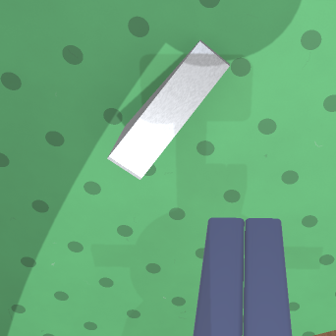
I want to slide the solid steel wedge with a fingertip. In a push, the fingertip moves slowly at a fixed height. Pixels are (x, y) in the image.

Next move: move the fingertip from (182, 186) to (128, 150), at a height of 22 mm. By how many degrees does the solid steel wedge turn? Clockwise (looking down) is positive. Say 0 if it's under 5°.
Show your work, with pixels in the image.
In the image, it goes mostly left.
The center of mass is at (160, 118). Projected to the push's height, it's at (157, 124).
The push's line passes below the center of mass.
Pushing left, below the center of mass, turns it clockwise.
Answer: 36
